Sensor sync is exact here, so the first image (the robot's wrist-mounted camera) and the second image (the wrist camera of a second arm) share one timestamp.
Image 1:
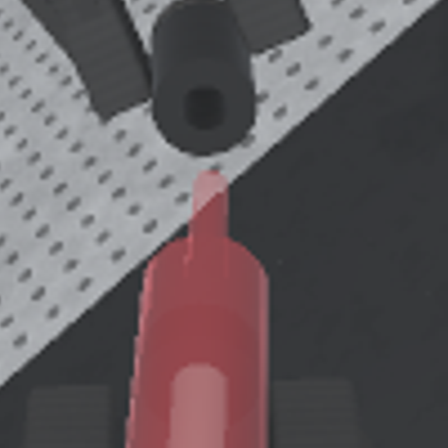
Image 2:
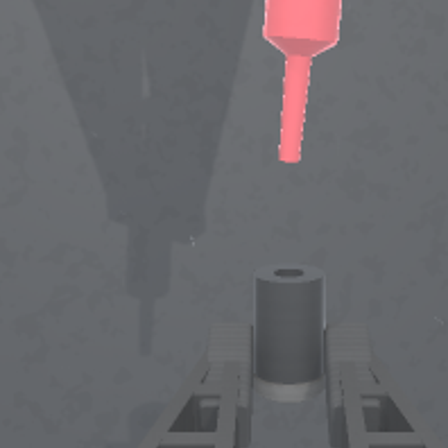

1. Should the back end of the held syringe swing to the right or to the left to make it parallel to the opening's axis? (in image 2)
left
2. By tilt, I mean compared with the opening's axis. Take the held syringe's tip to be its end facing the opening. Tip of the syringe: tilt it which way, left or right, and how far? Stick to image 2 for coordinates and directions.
5° to the right
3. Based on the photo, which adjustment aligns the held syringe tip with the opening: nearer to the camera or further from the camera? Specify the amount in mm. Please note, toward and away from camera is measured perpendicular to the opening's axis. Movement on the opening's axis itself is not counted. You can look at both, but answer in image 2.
0.0 mm
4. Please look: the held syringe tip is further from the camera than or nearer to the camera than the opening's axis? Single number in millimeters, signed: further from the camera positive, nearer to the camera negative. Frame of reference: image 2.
0.0
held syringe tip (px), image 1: x=211, y=182
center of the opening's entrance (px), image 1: x=204, y=108
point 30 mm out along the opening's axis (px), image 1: x=212, y=209
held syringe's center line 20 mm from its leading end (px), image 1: x=206, y=272
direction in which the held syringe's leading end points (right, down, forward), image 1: [0.04, -0.58, 0.81]
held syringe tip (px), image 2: x=288, y=160
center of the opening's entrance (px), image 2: x=288, y=272
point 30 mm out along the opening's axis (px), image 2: x=289, y=123
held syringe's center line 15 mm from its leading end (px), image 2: x=296, y=82
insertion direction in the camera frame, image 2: [0.00, 0.97, 0.24]
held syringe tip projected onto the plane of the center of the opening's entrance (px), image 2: x=288, y=272
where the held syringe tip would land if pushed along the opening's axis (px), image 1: x=205, y=108
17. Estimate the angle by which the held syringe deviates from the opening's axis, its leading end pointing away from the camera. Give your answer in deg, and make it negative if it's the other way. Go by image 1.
-4
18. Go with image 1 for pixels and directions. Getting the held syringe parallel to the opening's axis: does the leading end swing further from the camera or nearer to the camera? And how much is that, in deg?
4° further
